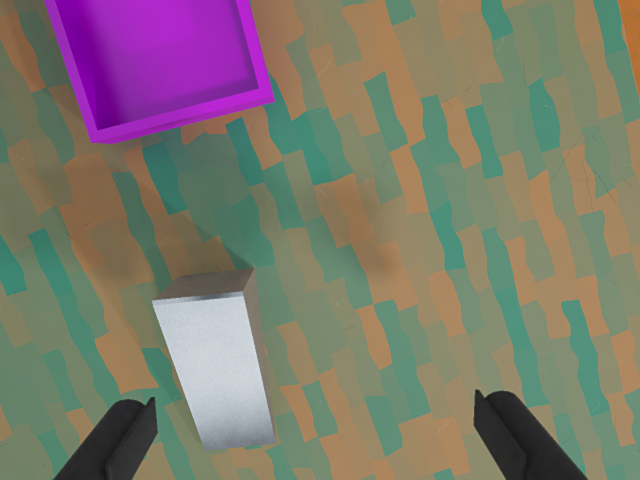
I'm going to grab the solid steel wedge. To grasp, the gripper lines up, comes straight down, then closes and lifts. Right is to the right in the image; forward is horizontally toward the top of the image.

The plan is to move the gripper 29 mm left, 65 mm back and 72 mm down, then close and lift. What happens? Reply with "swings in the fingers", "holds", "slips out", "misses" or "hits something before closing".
misses

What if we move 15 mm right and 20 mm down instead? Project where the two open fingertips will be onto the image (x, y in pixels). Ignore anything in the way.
[217, 384] and [496, 377]

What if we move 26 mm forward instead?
[151, 333] and [478, 326]

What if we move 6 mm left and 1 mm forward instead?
[137, 411] and [455, 404]

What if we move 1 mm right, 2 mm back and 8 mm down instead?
[167, 406] and [468, 400]

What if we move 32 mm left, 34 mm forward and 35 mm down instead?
[93, 279] and [360, 274]

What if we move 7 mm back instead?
[158, 436] and [472, 429]

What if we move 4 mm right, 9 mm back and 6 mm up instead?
[166, 452] and [492, 444]
